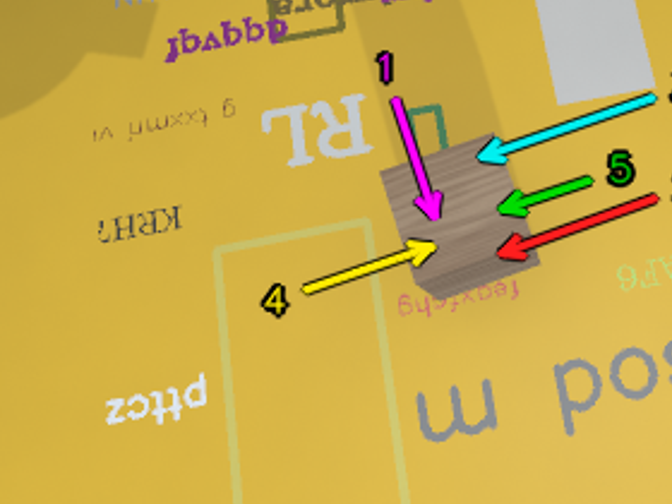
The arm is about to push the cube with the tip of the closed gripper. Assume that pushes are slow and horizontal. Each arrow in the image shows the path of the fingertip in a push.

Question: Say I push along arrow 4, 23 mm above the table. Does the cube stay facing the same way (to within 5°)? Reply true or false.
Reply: false
